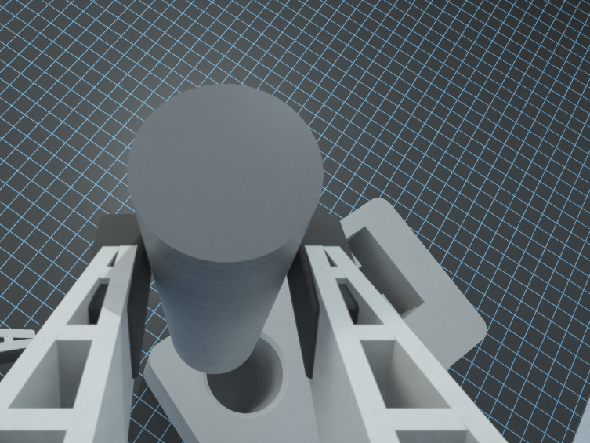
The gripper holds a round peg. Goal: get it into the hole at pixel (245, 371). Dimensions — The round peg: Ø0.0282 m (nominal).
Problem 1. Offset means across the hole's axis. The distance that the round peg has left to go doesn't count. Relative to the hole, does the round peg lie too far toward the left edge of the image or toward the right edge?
It lies too far toward the left edge.

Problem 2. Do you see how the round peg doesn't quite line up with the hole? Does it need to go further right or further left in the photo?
It needs to go further right.

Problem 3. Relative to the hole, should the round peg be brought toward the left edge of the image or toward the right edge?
It should be brought toward the right edge.

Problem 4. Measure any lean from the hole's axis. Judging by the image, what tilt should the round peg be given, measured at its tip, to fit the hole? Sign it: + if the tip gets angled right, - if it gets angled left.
-7°

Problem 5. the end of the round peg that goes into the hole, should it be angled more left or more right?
left

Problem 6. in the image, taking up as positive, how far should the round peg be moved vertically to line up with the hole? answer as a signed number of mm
-5.3 mm
